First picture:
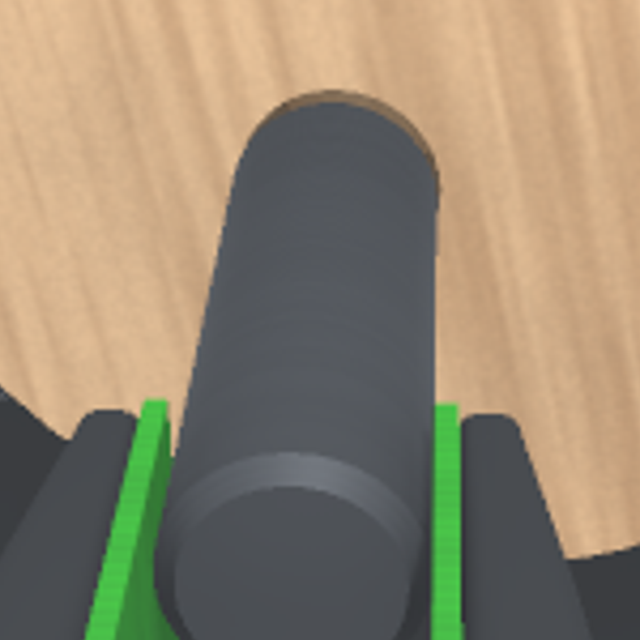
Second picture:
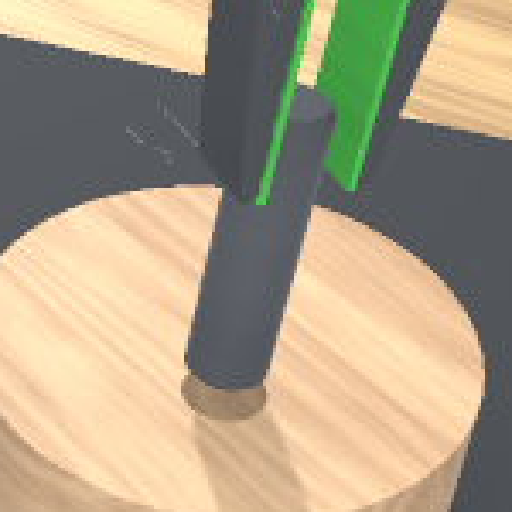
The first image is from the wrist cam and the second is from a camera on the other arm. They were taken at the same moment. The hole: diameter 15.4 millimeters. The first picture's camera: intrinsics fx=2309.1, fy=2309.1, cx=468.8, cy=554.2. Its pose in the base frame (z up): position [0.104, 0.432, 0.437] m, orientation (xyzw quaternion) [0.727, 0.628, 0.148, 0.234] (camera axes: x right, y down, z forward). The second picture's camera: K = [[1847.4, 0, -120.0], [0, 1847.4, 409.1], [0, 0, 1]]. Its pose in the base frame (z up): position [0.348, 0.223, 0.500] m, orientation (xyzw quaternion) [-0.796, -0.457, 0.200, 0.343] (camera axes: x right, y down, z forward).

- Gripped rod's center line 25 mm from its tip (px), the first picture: (318, 341)
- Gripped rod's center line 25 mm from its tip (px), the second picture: (253, 254)
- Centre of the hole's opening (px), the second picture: (224, 392)
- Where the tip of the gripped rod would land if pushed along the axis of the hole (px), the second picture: (221, 386)
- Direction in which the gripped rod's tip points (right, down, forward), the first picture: [-0.01, -0.51, 0.86]
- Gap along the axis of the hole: 4 mm
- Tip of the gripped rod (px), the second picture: (224, 368)
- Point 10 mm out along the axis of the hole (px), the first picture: (322, 241)
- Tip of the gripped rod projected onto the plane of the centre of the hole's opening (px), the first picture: (342, 170)
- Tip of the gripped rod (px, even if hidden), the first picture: (334, 194)
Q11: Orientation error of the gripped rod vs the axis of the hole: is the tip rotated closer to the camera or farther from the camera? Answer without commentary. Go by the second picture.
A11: Closer
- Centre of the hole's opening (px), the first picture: (339, 187)
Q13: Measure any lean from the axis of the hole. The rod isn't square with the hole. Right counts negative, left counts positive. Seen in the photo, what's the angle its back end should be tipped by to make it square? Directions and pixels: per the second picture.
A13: 4°
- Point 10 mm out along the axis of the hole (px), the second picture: (231, 350)
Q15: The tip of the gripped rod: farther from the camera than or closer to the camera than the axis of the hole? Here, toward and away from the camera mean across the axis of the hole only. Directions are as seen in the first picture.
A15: Closer
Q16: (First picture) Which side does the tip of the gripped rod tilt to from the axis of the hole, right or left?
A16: Left
